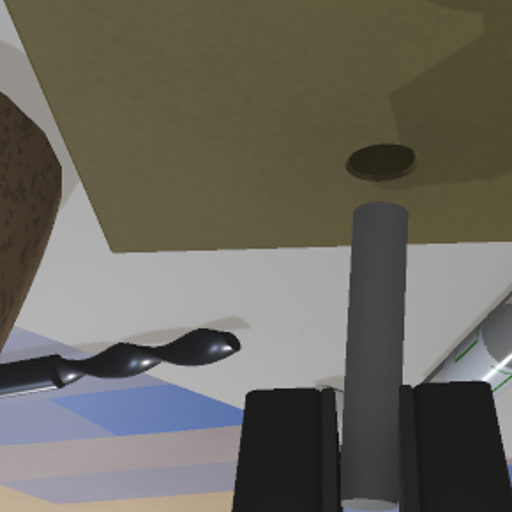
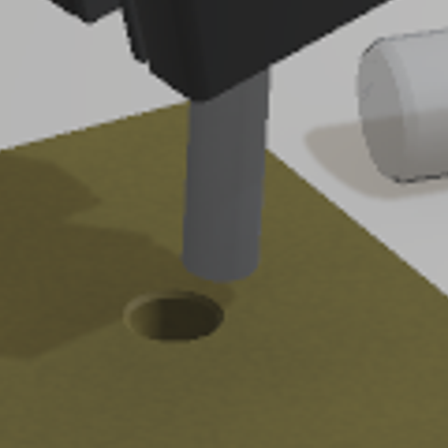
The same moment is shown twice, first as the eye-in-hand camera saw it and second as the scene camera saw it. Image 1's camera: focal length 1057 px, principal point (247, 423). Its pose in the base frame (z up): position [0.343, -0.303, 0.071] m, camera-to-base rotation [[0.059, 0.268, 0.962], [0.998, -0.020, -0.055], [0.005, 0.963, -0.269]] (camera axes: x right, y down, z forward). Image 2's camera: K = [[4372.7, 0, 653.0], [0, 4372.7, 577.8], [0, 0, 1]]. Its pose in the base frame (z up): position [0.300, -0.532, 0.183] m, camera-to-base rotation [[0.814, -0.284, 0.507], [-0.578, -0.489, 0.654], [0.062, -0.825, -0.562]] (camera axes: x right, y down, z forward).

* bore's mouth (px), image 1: (382, 163)
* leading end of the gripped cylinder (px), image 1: (380, 214)
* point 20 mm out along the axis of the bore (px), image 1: (390, 355)
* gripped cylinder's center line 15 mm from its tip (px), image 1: (374, 354)
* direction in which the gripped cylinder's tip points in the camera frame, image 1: [0.07, -0.96, 0.26]
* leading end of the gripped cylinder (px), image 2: (220, 260)
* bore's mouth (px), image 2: (173, 315)
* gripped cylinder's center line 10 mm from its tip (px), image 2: (227, 143)
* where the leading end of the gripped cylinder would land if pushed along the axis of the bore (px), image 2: (219, 302)
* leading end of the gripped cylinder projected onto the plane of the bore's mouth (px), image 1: (379, 182)
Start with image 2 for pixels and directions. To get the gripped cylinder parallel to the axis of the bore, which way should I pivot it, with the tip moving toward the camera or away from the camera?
toward
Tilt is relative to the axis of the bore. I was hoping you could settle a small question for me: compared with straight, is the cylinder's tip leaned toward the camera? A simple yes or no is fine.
No
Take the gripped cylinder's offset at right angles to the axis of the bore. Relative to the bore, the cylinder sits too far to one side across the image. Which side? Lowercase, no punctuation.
right
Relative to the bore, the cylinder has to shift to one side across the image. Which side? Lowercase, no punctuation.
left
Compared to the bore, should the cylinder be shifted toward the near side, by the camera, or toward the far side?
Toward the near side, 1.9 mm.
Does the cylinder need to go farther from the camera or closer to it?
Closer to the camera, by 1.9 mm.
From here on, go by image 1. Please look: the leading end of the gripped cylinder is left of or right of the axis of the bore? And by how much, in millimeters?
0.4 mm left
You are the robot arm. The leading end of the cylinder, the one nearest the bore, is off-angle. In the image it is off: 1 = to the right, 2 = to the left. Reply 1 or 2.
1
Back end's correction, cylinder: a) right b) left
a
